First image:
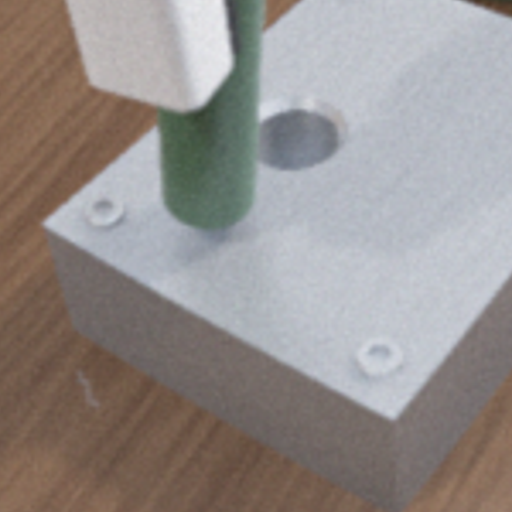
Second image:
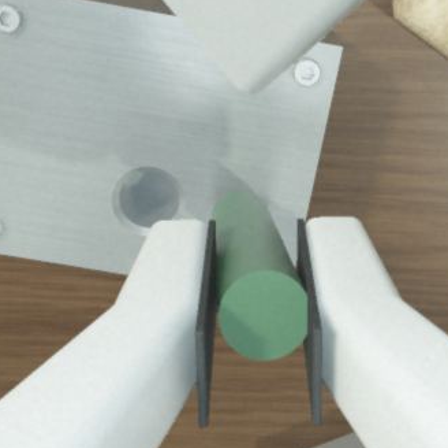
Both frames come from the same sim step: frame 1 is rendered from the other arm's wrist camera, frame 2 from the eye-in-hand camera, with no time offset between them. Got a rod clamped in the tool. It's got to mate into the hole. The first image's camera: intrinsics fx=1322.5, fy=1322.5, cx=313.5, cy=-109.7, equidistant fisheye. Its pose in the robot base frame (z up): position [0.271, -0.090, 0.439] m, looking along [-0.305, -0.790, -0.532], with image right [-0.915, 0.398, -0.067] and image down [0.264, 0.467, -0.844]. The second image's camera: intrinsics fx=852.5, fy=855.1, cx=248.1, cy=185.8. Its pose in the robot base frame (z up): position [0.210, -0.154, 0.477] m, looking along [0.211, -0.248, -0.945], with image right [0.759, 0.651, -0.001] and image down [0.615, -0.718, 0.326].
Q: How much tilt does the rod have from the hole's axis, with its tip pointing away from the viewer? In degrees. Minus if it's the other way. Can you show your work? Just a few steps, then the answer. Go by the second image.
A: If it were straight, the rod would be seen about 21° from end-on
It's seen about 12° from end-on
Its back end leans 21 - 12 = 9° toward the viewer, so its tip points away from the viewer
=> +9
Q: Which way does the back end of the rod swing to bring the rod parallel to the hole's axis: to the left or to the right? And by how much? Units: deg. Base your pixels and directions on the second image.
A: 2 degrees left
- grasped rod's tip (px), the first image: (208, 191)
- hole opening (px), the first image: (293, 132)
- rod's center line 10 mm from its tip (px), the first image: (208, 137)
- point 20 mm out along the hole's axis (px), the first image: (280, 8)
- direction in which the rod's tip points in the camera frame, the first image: [-0.06, 0.77, 0.64]
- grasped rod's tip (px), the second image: (240, 220)
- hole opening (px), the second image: (148, 202)
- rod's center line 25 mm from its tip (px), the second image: (249, 253)
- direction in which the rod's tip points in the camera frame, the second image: [-0.06, -0.16, 0.98]
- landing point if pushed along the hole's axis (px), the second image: (241, 211)
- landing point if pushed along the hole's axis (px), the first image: (213, 219)
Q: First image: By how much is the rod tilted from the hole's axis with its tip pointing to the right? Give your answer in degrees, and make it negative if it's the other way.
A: -6
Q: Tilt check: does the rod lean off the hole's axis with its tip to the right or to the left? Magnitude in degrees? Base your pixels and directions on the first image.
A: 6 degrees left
